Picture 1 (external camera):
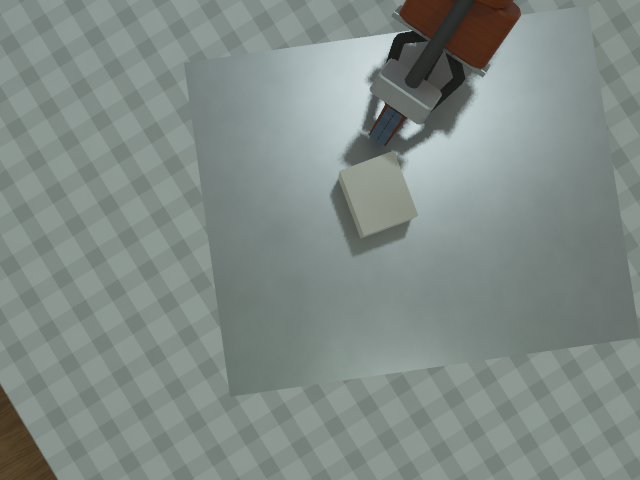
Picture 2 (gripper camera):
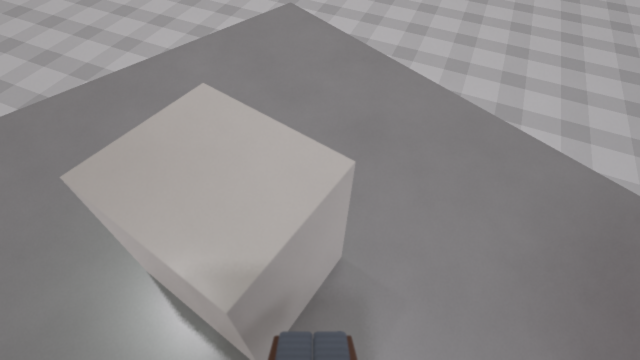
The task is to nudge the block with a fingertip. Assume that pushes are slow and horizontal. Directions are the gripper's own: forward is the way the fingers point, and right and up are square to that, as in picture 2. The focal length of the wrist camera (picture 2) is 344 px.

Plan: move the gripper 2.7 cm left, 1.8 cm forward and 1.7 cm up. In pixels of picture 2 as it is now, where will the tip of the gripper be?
(226, 269)

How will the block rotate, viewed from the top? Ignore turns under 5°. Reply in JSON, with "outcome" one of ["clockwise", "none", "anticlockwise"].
{"outcome": "clockwise"}
